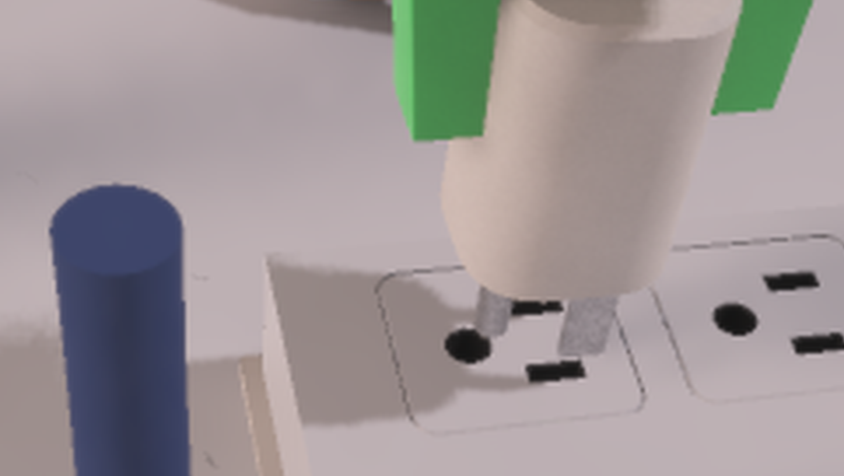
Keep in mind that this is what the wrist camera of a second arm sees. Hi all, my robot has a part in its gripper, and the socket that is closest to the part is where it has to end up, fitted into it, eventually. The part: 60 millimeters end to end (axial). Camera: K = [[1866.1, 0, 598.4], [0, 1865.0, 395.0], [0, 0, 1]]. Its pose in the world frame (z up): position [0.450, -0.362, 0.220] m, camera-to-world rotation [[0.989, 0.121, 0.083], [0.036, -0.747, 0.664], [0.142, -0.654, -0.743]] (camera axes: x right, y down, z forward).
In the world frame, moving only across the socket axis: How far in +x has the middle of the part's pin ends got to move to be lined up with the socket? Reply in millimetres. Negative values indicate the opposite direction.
-2
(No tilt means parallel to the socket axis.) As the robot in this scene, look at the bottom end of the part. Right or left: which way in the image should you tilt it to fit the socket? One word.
right
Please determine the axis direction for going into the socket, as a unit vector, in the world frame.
[0.00, 0.00, -1.00]
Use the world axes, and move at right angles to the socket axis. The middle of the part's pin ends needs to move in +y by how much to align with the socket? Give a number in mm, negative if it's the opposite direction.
3
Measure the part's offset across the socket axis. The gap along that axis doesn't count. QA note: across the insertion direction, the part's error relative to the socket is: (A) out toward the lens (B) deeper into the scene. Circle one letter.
A
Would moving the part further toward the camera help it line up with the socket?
No
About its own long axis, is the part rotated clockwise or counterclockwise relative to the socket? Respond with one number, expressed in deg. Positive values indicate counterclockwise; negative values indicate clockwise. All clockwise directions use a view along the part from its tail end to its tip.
1.9
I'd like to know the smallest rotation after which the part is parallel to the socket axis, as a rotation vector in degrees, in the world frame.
[1, -2, 0]
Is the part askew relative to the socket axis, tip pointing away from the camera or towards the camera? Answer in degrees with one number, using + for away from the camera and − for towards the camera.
-0.8
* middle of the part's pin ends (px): [531, 323]
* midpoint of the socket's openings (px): [509, 341]
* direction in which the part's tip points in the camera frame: [-0.18, 0.66, 0.73]
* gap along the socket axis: 7 mm
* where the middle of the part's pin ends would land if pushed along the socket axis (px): [525, 358]
